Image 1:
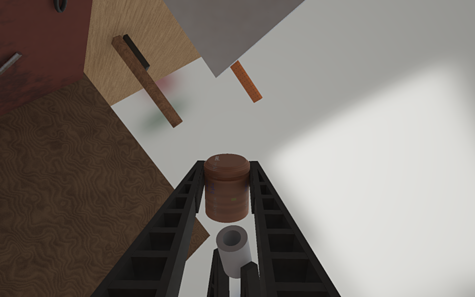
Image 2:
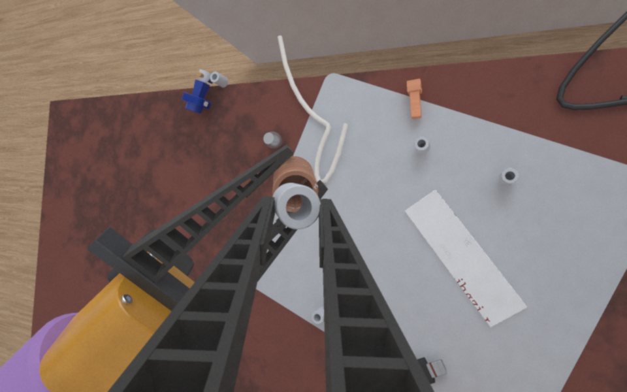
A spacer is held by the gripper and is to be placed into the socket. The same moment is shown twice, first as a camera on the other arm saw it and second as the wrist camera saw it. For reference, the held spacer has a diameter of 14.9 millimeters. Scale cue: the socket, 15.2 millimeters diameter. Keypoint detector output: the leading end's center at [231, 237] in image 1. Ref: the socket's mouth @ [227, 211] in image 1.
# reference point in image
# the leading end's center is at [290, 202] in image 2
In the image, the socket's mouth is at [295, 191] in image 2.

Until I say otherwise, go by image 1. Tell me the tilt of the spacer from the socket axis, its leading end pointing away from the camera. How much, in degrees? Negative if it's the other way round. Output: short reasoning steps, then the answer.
Leading end at [231, 237]
20 mm back along its center line: [237, 263]
If it were straight, that would be at [231, 272]
The difference has a component of 7.9 px further from the camera
At about 1.48 px/mm, that's 7.9 / 1.48 = 5.3 mm
Its rear end leans asin(5.3 / 20) = 15° that way, so its leading end points nearer to the camera
So: -15
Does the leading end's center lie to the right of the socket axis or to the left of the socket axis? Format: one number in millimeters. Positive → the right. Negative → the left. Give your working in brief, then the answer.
Leading end at [231, 237], socket at [227, 211]
Gap along the axis ≈ 13.4 mm
Pushed straight in, it lands at [231, 212]
Its miss has a component of 4.8 px to the right
Scale that way ≈ 2.22 px/mm
Offset = 4.8 / 2.22 = 2.2 mm
So: 2.2
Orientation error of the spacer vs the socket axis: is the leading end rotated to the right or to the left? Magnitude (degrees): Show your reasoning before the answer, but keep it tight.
Leading end at [231, 237]
20 mm back along its center line: [237, 263]
If it were straight, that would be at [231, 272]
The difference has a component of 6.2 px to the right
At about 2.02 px/mm, that's 6.2 / 2.02 = 3.1 mm
Its rear end leans asin(3.1 / 20) = 9° that way, so its leading end points to the left
So: 9 degrees left
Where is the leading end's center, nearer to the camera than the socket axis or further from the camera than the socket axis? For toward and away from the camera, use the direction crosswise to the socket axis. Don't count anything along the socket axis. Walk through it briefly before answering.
Image 1: leading end at [231, 237], socket at [227, 211]
Image 2: leading end at [290, 202], socket at [295, 191]
Let g be the gap along the axis, d the offset away from image 1's camera, and s the offset to the right in image 1
s ≈ 2.1 mm
In image 1 it looks 12.1 mm out along the axis: 0.86 g - 0.52 d + 0.01 s = 12.1
In image 2 it looks -2.3 mm across the axis (right is positive): 0.82 d - 0.57 s = -2.3
Solving: g = 13.2 mm, d = -1.3 mm
So: Nearer
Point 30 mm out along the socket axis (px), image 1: [227, 265]
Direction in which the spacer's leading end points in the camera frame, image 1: [-0.14, -0.83, -0.54]
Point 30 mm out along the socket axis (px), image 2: [299, 221]
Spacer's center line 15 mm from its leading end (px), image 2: [296, 205]
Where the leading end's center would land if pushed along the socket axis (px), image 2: [289, 190]
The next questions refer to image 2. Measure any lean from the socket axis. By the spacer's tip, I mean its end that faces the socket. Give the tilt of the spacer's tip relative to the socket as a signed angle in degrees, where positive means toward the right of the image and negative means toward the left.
-7°
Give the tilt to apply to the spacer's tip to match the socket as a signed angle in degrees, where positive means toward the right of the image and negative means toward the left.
+7°
